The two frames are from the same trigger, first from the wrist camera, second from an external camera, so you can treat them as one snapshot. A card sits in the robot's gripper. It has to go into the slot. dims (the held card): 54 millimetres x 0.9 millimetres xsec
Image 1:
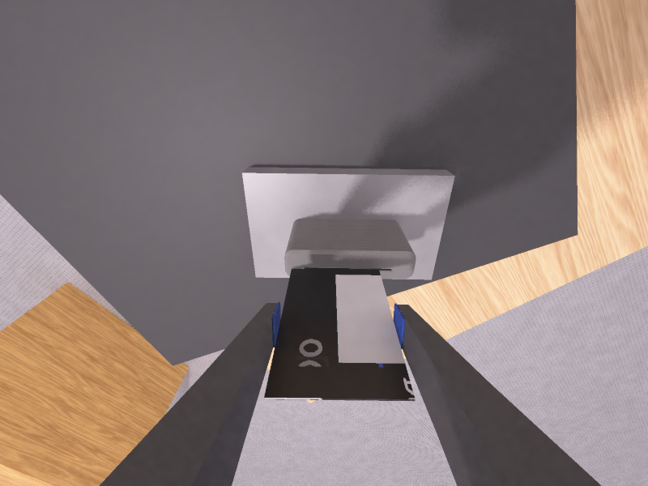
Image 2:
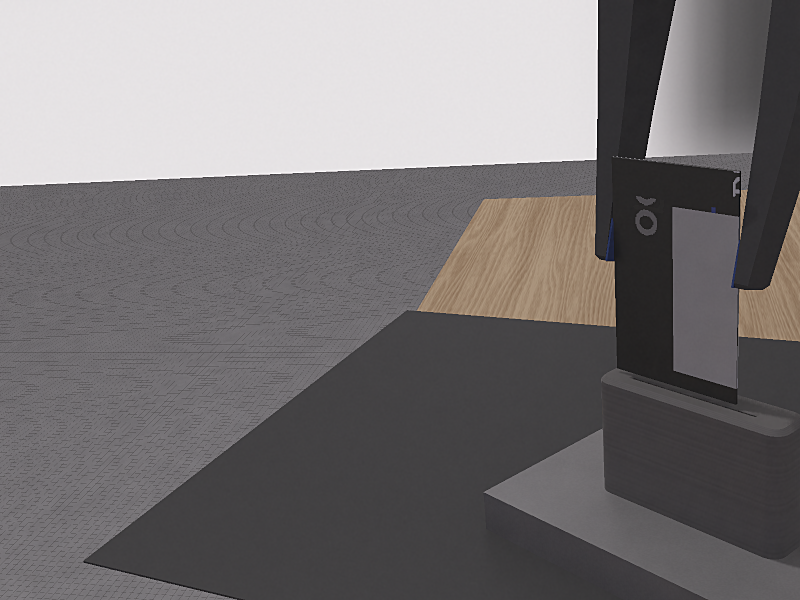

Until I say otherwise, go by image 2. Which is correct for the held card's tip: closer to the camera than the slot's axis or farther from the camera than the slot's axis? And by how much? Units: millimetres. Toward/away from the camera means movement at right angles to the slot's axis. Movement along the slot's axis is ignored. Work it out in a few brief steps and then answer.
Image 2: tip at [674, 385], slot at [690, 395]
Image 1: tip at [335, 269], slot at [348, 269]
Let g be the gap along the axis, d the offset away from image 2's camera, and s the offset to the right in image 2
s ≈ -6.1 mm
In image 2 it looks 3.6 mm out along the axis: 0.91 g + 0.42 d = 3.6
In image 1 it looks -0.9 mm out along the axis: 0.54 g - 0.74 d - 0.39 s = -0.9
Solving: g = 1.4 mm, d = 5.5 mm
Answer: farther, 5.5 mm
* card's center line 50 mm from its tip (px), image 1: [337, 327]
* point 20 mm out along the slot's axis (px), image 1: [350, 288]
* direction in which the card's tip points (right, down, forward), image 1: [0.00, -0.49, 0.87]
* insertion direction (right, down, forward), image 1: [0.00, -0.49, 0.87]
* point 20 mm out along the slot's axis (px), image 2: [690, 345]
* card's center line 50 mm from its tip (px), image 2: [673, 260]
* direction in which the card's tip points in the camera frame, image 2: [0.09, 0.94, 0.32]
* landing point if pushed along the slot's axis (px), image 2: [674, 388]
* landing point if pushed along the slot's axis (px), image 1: [335, 268]
